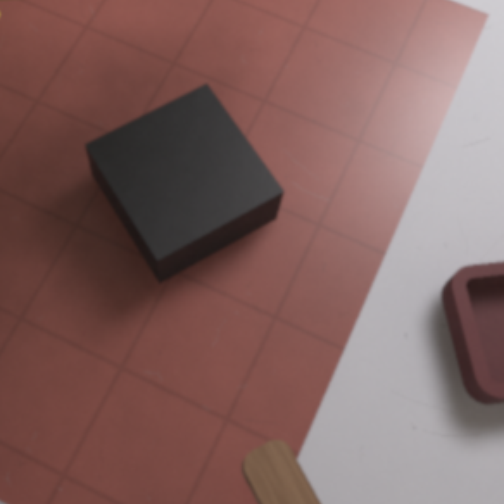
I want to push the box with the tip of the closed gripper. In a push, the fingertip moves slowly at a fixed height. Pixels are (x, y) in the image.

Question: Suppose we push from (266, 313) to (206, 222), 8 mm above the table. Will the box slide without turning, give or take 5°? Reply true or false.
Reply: true

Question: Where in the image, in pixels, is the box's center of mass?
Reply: (183, 182)
